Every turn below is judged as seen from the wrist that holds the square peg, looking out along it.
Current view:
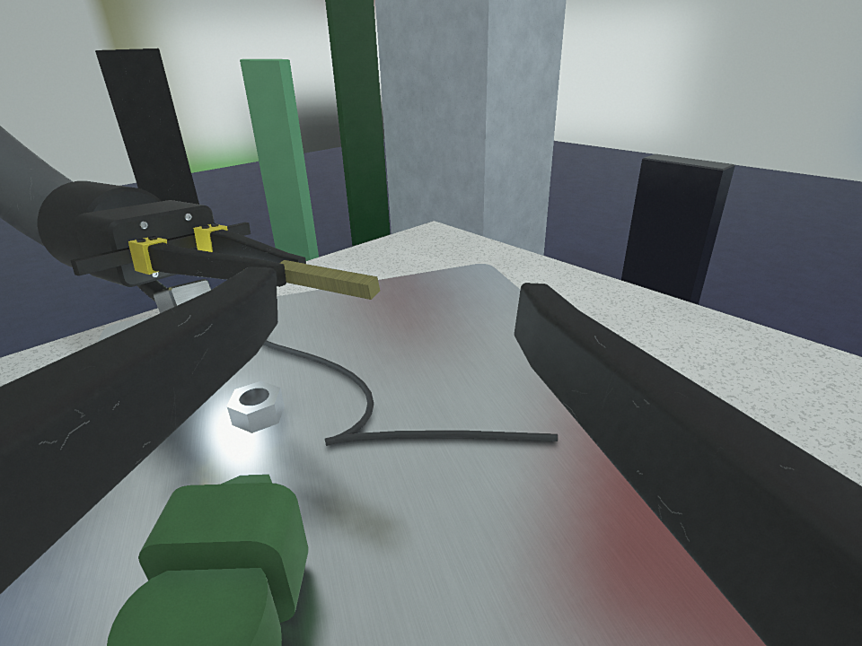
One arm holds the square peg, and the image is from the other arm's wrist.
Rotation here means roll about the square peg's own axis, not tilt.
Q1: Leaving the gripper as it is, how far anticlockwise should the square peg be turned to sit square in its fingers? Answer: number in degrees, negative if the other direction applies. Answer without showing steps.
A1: 14
